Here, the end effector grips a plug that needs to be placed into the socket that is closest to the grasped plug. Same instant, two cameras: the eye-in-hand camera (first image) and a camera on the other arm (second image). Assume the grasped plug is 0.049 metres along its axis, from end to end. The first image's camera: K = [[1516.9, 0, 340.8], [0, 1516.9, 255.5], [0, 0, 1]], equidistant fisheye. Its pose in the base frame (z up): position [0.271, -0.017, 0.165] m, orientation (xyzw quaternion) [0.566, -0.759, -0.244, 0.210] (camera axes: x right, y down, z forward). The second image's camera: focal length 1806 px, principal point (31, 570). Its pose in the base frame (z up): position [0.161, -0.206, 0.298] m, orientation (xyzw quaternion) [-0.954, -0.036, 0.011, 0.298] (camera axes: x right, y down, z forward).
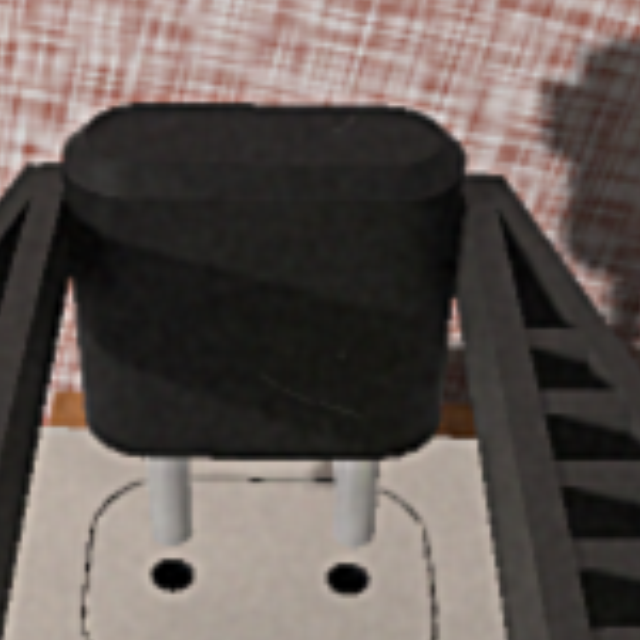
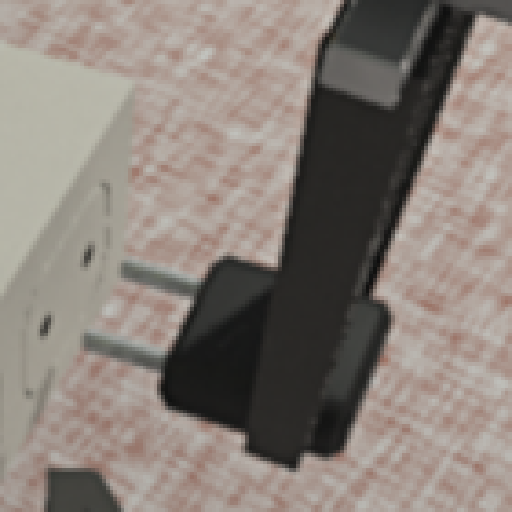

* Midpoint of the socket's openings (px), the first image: (260, 577)
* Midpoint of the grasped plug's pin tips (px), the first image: (262, 535)
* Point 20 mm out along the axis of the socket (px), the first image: (268, 446)
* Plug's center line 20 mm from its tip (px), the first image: (262, 393)
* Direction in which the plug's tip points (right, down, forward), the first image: [-0.03, 0.80, 0.60]
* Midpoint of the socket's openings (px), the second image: (67, 290)
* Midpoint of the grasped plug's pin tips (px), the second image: (103, 301)
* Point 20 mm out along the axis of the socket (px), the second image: (170, 324)
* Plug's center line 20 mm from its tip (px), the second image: (209, 334)
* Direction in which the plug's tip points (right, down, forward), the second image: [-0.93, -0.32, 0.20]
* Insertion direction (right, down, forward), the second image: [-0.91, -0.34, 0.23]
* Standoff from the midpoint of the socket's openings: 7 mm
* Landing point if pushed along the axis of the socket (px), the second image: (67, 289)
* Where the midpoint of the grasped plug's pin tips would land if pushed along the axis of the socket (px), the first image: (260, 579)
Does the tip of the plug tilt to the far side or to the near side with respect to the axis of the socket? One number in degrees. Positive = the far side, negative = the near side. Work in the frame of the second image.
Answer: -2
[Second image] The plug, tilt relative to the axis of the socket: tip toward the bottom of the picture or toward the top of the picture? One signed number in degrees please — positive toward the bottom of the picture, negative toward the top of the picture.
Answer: 1
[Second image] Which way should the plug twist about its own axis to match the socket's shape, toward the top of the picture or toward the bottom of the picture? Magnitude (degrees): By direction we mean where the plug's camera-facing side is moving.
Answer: 1° down
